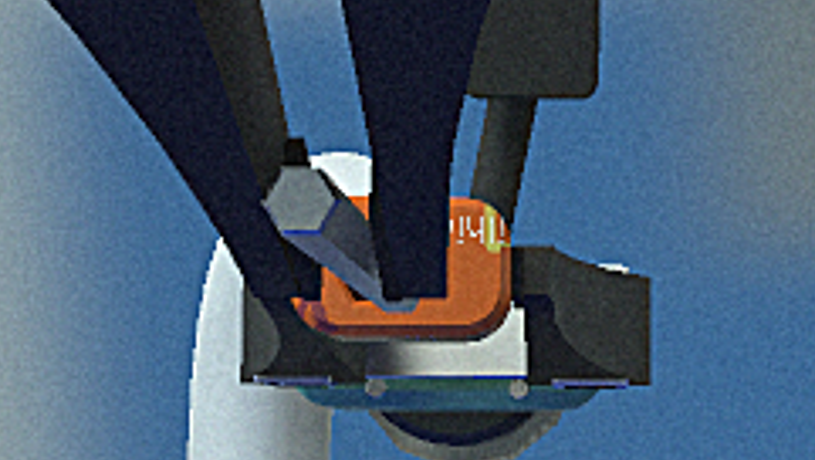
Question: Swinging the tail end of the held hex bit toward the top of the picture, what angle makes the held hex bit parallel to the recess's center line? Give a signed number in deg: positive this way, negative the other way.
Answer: 0

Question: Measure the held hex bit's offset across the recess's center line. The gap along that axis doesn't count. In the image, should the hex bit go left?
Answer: Yes

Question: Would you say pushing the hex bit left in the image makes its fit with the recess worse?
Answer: No

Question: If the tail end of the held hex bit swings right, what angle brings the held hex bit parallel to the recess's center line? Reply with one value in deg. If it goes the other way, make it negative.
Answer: +2

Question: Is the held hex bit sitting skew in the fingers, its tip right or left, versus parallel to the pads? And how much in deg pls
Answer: 2° right

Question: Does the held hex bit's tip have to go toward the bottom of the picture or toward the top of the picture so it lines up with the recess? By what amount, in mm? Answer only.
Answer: 5.4 mm up

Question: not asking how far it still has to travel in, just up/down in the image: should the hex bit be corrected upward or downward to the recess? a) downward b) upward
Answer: b

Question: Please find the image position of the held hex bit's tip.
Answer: [399, 291]

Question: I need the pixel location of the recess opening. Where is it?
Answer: [366, 280]

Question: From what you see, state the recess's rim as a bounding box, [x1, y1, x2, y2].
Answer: [344, 261, 387, 300]

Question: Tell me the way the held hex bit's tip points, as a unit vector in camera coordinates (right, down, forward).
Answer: [0.00, 0.08, 1.00]

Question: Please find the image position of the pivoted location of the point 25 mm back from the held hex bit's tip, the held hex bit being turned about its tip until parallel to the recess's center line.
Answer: [381, 269]

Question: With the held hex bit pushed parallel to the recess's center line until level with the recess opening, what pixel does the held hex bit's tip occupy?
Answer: [420, 316]
